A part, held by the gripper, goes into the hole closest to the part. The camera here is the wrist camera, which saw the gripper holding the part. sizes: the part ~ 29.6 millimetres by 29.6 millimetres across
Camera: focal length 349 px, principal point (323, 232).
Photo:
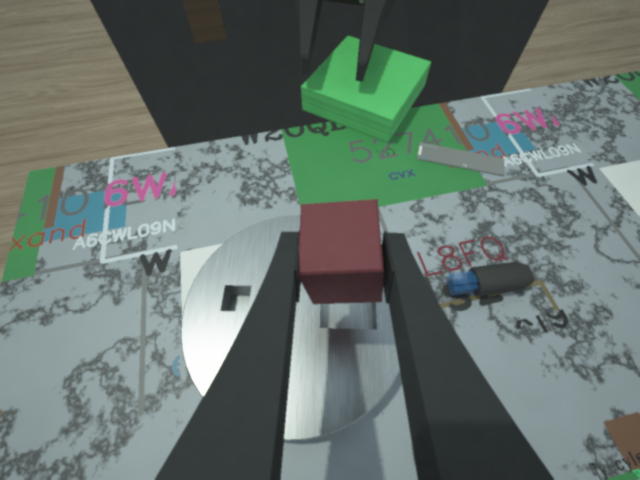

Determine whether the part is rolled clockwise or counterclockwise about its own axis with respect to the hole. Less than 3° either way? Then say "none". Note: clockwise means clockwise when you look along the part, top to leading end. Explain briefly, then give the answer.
Across its leading end, its midline runs from (315, 273) to (378, 270)
Matched to the hole, that would run from (315, 272) to (378, 270)
So it's rolled about 1° counterclockwise
=> none
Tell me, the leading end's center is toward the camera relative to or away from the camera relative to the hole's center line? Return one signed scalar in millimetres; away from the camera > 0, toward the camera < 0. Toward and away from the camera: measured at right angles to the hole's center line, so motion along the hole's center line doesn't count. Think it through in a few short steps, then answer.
Leading end at (346, 271), hole at (348, 301)
Gap along the axis ≈ 45.6 mm
Pushed straight in, it lands at (342, 305)
Its miss has a component of 5.4 px toward the camera
Scale that way ≈ 1.7 px/mm
Offset = 5.4 / 1.7 = 3.2 mm
=> -3.2
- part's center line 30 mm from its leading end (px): (340, 240)
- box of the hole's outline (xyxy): [319, 275, 377, 329]
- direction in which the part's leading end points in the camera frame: [0.14, 0.48, 0.87]
